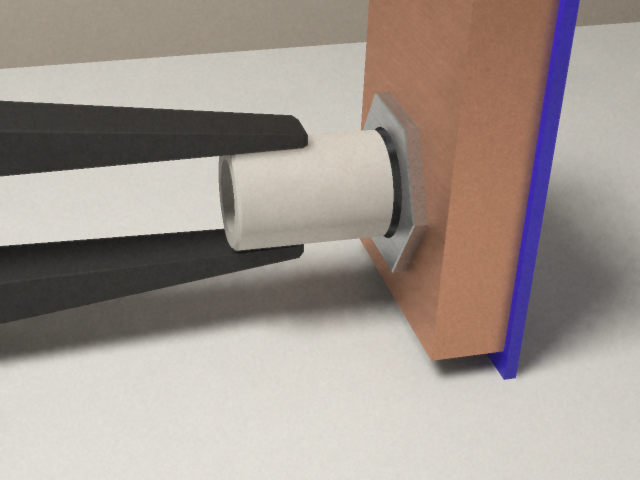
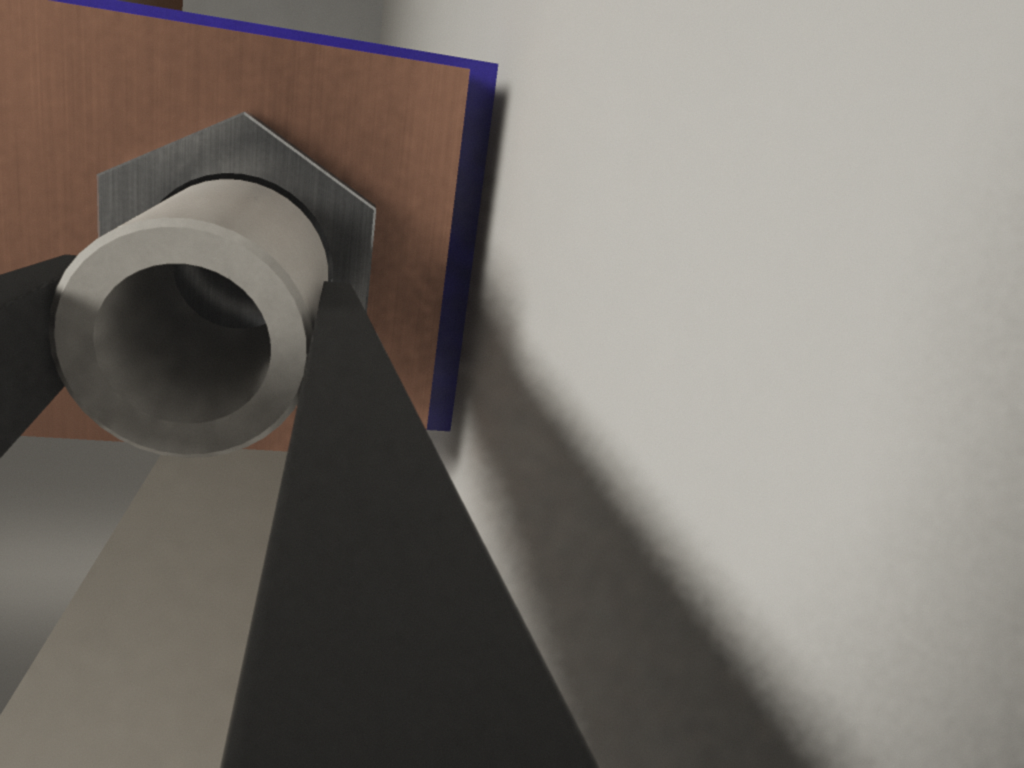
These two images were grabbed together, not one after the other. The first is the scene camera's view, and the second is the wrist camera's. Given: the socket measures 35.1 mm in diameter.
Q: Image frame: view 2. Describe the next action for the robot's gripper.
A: It's lined up and straight, so push it straight in.
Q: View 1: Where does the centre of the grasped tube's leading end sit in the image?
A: [375, 183]
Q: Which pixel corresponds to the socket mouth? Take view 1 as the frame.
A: [383, 182]
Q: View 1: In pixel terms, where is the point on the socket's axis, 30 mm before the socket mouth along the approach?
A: [290, 190]
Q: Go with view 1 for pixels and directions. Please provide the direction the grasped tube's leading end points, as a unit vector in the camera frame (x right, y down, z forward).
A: [0.96, -0.09, 0.25]
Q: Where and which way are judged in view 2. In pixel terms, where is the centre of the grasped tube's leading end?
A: [236, 271]
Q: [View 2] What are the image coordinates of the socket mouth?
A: [238, 268]
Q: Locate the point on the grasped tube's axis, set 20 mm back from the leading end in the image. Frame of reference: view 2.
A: [218, 297]
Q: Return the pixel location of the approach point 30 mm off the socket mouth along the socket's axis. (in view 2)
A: [210, 309]
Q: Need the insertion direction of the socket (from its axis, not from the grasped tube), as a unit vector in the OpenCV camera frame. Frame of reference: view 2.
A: [-0.17, -0.34, 0.92]
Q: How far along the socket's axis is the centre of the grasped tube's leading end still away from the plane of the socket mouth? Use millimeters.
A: 2.4 mm
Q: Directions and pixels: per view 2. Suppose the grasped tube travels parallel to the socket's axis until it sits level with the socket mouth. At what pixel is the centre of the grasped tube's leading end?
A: [238, 268]
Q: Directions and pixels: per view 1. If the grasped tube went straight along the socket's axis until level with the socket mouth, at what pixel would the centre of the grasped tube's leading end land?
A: [383, 182]
